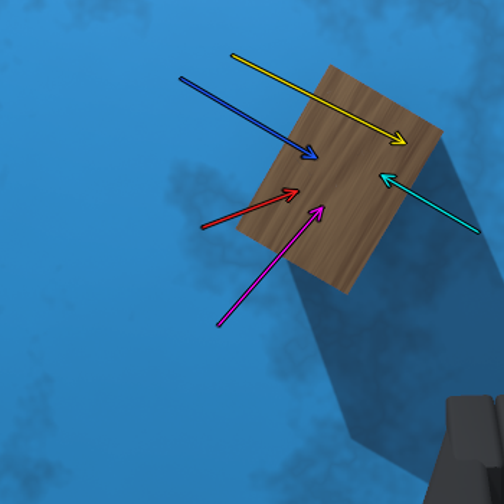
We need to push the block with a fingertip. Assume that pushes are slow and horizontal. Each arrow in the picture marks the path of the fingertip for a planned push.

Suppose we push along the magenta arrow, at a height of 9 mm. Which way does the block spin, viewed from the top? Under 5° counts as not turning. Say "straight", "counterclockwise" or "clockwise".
straight
